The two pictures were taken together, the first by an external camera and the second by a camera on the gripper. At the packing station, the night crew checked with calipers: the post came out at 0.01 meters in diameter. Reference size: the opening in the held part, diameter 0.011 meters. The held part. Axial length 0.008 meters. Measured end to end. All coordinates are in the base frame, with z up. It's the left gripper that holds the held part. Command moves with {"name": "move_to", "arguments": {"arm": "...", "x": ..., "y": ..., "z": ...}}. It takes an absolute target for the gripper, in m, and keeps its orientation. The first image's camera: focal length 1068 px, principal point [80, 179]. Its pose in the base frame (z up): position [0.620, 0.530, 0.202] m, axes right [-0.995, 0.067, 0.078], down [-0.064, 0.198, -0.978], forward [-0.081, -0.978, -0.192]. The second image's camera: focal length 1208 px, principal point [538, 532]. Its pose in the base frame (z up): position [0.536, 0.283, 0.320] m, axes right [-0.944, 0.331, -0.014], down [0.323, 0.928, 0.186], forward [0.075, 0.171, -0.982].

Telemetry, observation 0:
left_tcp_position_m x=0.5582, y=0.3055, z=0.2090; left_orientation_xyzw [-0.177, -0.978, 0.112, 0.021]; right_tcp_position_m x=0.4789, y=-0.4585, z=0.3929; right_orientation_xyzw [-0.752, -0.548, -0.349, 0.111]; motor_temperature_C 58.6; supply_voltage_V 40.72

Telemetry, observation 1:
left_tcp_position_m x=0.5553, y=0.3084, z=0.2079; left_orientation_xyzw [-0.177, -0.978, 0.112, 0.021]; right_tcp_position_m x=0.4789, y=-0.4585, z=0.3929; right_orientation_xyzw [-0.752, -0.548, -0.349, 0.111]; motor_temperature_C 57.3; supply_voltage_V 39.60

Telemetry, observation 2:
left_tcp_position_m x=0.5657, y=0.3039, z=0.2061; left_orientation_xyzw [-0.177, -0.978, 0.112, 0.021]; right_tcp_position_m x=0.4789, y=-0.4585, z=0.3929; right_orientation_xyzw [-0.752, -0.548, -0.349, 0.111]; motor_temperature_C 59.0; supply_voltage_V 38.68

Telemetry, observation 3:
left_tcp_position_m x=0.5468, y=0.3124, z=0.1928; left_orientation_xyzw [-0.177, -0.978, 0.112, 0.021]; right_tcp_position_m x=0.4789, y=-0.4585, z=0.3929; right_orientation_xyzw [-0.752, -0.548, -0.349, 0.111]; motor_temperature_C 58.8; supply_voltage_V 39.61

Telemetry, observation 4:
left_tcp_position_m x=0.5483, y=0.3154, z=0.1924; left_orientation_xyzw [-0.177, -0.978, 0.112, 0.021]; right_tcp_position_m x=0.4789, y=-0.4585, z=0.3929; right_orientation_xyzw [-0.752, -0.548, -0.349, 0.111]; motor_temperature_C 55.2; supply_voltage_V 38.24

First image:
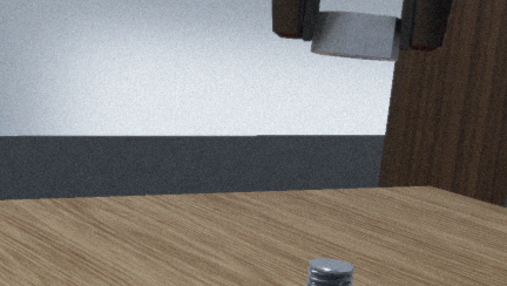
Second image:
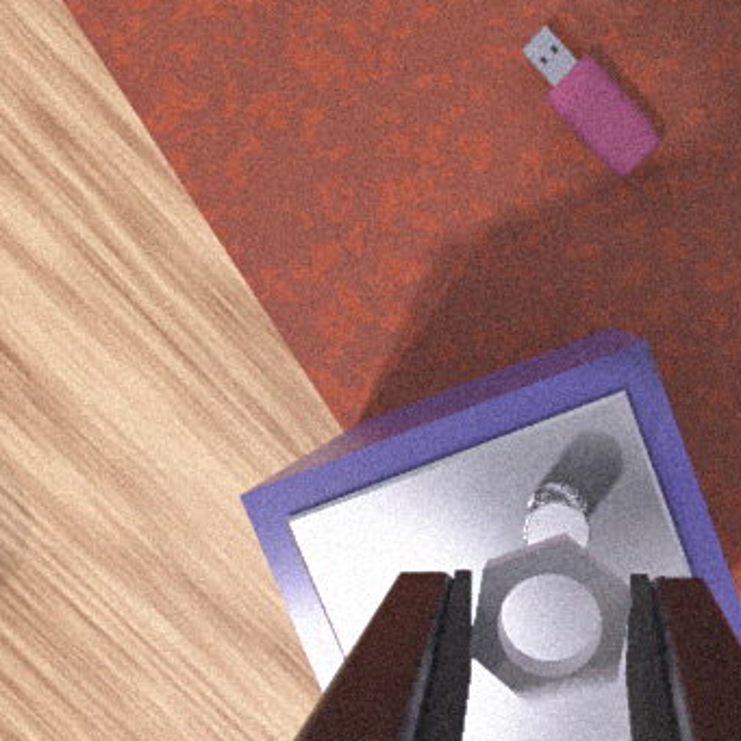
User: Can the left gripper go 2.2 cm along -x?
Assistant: {"name": "move_to", "arguments": {"arm": "left", "x": 0.5263, "y": 0.3154, "z": 0.1924}}
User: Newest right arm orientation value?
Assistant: [-0.752, -0.548, -0.349, 0.111]
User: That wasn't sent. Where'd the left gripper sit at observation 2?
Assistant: x=0.5657, y=0.3039, z=0.2061
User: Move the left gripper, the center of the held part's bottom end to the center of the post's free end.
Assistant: {"name": "move_to", "arguments": {"arm": "left", "x": 0.5473, "y": 0.3152, "z": 0.1483}}
